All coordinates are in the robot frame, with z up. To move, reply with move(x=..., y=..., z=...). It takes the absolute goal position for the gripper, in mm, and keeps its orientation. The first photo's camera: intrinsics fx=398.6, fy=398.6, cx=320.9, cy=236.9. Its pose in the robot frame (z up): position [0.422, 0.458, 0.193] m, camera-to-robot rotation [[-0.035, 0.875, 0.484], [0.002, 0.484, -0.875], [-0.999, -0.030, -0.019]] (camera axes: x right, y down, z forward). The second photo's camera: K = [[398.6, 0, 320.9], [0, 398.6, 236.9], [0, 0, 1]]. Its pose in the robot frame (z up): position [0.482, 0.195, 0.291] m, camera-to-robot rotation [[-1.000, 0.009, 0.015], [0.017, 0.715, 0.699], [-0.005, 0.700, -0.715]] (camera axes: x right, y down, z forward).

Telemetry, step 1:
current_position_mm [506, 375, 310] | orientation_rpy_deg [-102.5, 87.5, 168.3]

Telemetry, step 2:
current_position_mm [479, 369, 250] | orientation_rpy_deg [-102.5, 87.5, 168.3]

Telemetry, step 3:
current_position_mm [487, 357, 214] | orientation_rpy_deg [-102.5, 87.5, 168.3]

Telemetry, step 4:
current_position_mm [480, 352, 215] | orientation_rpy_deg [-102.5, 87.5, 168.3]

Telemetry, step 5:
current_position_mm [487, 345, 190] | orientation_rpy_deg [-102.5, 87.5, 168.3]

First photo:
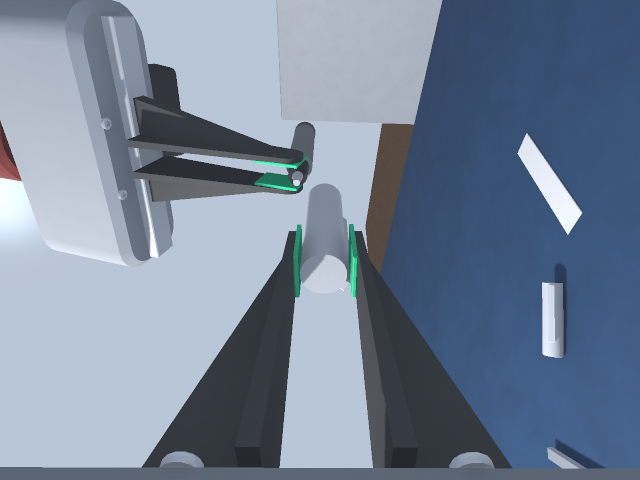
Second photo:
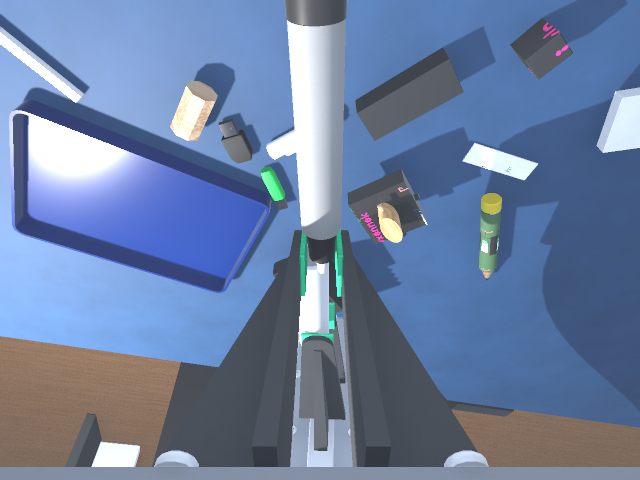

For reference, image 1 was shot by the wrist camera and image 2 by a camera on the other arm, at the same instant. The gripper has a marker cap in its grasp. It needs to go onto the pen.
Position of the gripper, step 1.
[506, 375, 310]
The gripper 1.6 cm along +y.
move(x=487, y=361, z=190)
